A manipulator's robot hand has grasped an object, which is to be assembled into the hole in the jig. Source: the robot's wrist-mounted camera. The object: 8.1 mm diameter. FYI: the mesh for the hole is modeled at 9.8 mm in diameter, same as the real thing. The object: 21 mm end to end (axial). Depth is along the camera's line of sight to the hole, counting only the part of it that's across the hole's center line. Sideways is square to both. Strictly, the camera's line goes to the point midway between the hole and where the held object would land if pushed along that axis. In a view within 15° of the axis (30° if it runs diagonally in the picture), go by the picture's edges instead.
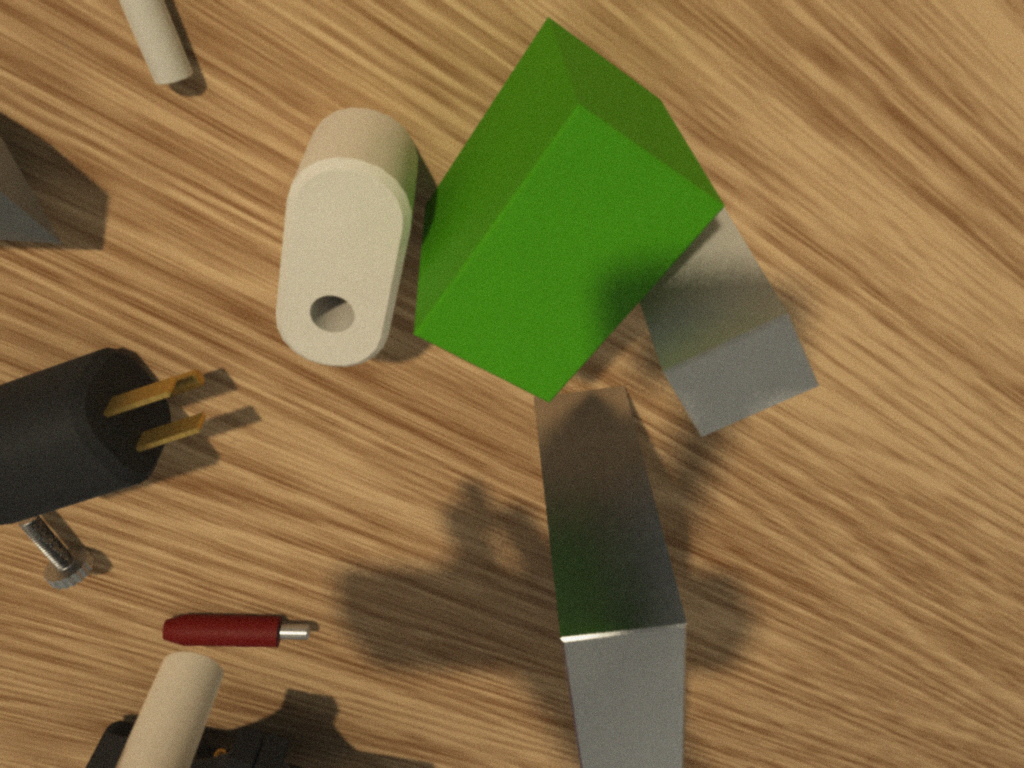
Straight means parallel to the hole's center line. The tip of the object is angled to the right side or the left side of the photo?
It is angled to the right side.
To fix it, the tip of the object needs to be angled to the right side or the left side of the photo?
It needs to be angled to the left side.
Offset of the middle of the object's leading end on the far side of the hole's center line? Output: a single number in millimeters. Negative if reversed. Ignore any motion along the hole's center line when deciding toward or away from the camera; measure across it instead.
3
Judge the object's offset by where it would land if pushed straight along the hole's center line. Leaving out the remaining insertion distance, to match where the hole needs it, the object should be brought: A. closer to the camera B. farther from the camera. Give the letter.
A
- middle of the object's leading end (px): [193, 669]
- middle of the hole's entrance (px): [332, 314]
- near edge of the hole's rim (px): [337, 296]
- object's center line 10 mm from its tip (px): [163, 741]
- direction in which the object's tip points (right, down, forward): [0.04, -0.61, 0.79]
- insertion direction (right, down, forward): [-0.05, -0.62, 0.78]
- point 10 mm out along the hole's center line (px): [326, 340]
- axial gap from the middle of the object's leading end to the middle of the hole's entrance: 86 mm
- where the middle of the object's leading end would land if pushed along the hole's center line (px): [300, 316]
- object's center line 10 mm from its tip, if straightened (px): [171, 742]
